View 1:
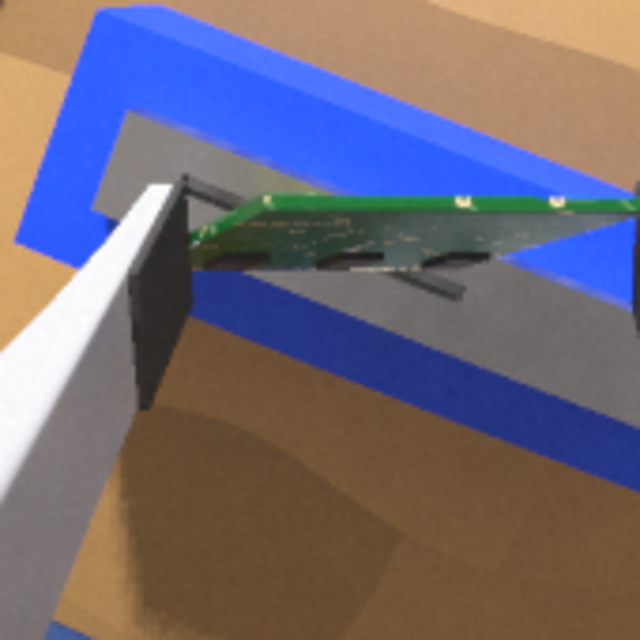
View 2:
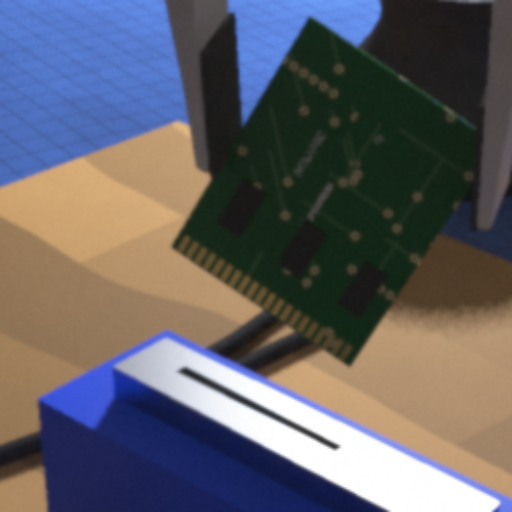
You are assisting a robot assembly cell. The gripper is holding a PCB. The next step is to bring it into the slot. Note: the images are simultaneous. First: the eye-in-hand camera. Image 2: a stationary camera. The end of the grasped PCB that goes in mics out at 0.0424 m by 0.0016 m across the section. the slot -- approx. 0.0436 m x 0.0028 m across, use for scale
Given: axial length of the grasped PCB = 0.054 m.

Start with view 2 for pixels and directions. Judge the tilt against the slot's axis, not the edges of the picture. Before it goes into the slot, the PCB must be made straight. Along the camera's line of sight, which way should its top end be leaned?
Toward the camera
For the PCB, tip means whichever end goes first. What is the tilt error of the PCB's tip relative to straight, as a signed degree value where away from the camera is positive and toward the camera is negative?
-7°
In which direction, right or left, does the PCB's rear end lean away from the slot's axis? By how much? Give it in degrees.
29° right
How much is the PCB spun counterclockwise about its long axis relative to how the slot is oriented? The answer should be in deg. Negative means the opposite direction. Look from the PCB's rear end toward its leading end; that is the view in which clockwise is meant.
22
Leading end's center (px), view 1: [302, 264]
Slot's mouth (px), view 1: [320, 238]
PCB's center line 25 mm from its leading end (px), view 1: [369, 240]
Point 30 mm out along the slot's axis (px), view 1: [293, 275]
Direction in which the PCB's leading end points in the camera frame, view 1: [-0.40, 0.19, 0.90]
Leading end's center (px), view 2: [261, 307]
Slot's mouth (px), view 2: [257, 407]
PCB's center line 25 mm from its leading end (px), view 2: [326, 204]
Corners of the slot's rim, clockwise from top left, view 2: [175, 371], [185, 366], [344, 446], [335, 452]
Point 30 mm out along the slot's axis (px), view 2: [258, 281]
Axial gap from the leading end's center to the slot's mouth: 24.0 mm
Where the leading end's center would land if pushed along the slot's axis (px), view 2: [260, 407]
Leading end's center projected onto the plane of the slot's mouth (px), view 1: [323, 236]
